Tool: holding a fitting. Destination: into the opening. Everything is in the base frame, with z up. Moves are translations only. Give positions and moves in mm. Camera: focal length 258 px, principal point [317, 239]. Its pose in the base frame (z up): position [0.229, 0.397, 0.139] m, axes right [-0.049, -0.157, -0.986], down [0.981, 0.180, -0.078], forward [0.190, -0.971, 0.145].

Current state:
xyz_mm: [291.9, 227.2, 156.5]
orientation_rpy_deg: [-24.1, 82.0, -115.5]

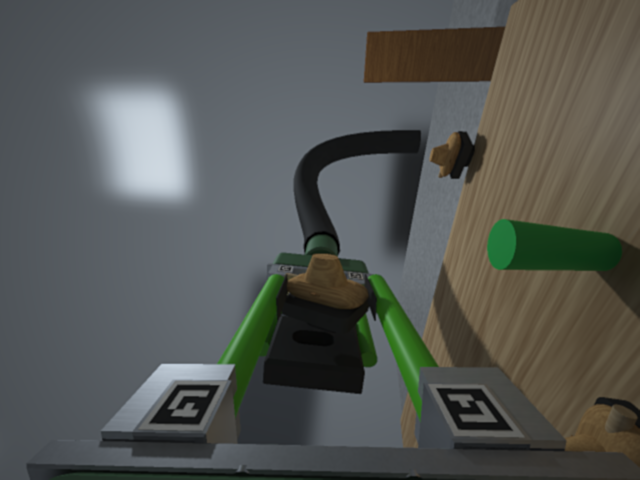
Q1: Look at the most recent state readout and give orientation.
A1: [-24.1, 82.0, -115.5]
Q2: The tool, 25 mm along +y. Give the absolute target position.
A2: [291.9, 252.2, 156.5]
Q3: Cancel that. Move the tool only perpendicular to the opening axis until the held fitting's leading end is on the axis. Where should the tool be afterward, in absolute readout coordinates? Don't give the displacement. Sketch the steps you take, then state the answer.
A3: Now at [291.9, 227.2, 156.5]
Move by [-0.3, 1.6, 7.2]
x: 291.9 - 0.3 = 291.6
y: 227.2 + 1.6 = 228.8
z: 156.5 + 7.2 = 163.7
=> [291.6, 228.8, 163.7]
